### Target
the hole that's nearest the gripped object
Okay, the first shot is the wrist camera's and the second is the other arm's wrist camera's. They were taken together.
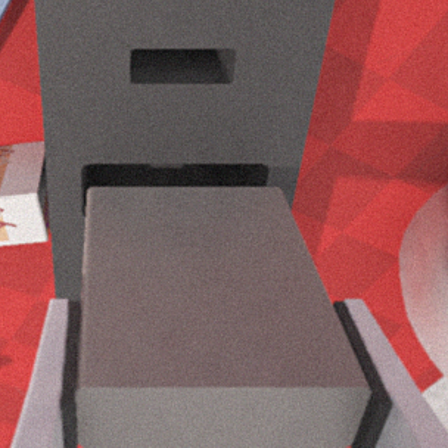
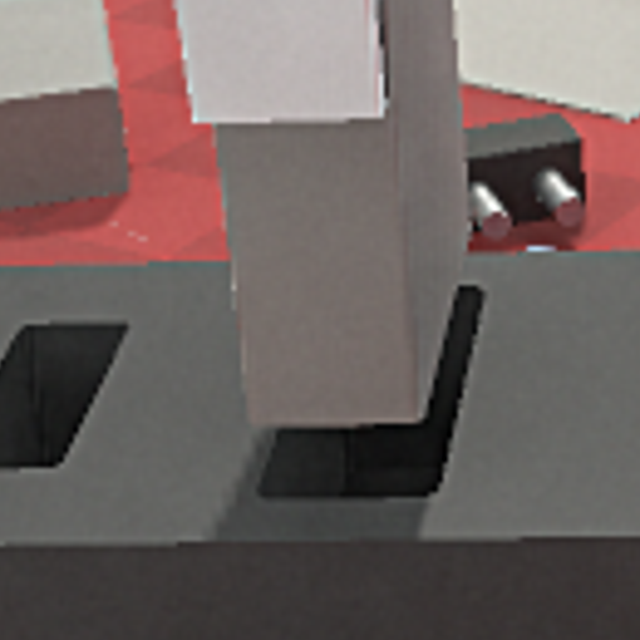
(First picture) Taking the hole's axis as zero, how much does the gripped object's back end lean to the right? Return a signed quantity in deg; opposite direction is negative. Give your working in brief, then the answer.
Leading end at [182, 214]
50 mm back along its center line: [212, 379]
If it were straight, that would be at [212, 379]
The difference has a component of 0.0 px to the right
At about 4.95 px/mm, that's 0.0 / 4.95 = 0.0 mm
Its back end leans asin(0.0 / 50) = 0° that way
=> 0

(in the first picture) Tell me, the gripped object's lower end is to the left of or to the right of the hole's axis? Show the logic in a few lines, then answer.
Leading end at [182, 214], hole at [173, 192]
Gap along the axis ≈ 9.7 mm
Pushed straight in, it lands at [178, 192]
Its miss has a component of 5.3 px to the right
Scale that way ≈ 3.33 px/mm
Offset = 5.3 / 3.33 = 1.6 mm
=> Right

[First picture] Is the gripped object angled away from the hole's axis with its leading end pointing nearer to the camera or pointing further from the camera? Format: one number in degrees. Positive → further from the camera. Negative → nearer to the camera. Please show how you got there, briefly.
If it were straight, the gripped object would be seen about 42° from end-on
It's seen about 42° from end-on
Its back end leans 42 - 42 = 0°
=> 0

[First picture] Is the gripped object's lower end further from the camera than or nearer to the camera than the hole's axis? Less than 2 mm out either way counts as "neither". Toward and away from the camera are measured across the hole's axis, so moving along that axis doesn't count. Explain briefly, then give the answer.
The first picture: leading end at [182, 214], hole at [173, 192]
The second picture: leading end at [367, 318], hole at [379, 385]
Let g be the gap along the axis, d the offset away from the first picture's camera, and s the offset to the right in the first picture
s ≈ 1.6 mm
In the first picture it looks 6.5 mm out along the axis: 0.63 g + 0.78 d - 0.01 s = 6.5
In the second picture it looks 8.0 mm out along the axis: 0.9 g - 0.01 d - 0.44 s = 8.0
Solving: g = 9.7 mm, d = 0.5 mm
=> neither

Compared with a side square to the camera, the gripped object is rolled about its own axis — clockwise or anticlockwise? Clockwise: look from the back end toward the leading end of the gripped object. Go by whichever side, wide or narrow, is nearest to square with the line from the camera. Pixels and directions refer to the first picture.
Clockwise
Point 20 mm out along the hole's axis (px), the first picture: [181, 239]
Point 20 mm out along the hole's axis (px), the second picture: [363, 232]
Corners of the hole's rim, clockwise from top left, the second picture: [328, 289], [487, 285], [438, 497], [253, 500]
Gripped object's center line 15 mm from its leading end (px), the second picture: [356, 200]
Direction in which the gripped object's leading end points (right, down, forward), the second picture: [0.07, 0.91, 0.40]
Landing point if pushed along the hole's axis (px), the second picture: [375, 391]
